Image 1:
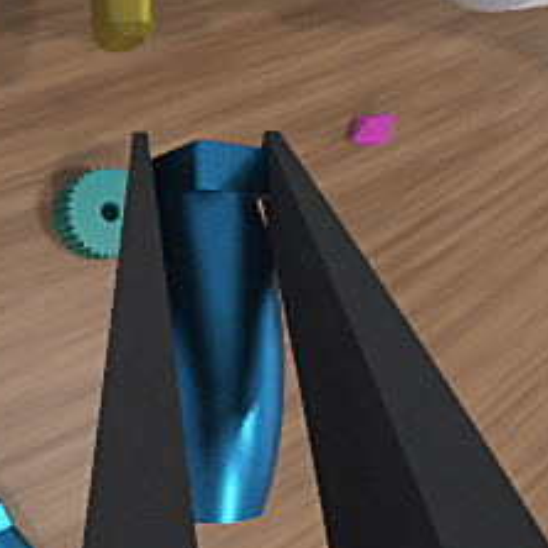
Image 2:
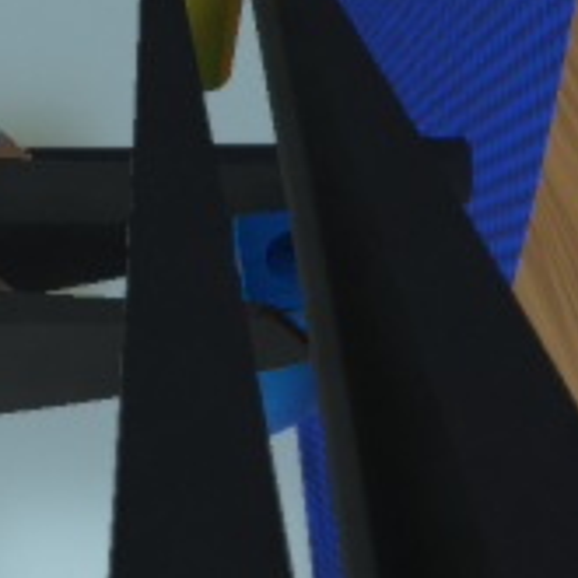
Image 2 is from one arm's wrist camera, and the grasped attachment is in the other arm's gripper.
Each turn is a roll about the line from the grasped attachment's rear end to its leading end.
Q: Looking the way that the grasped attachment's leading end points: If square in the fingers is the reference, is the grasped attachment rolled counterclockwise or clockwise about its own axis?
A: Clockwise
